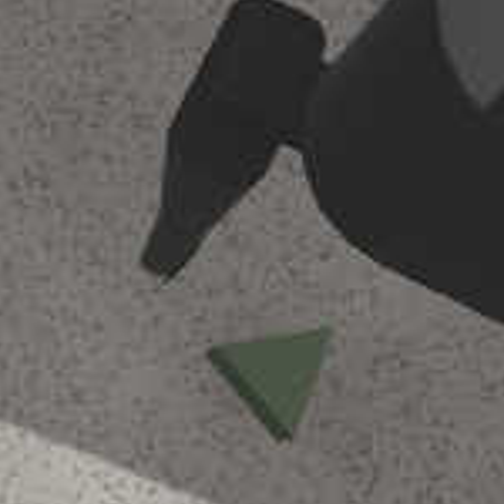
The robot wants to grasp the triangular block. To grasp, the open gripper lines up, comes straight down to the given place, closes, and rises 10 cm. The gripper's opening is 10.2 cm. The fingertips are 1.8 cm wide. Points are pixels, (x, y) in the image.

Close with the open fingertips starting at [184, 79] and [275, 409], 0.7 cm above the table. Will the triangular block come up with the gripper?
No
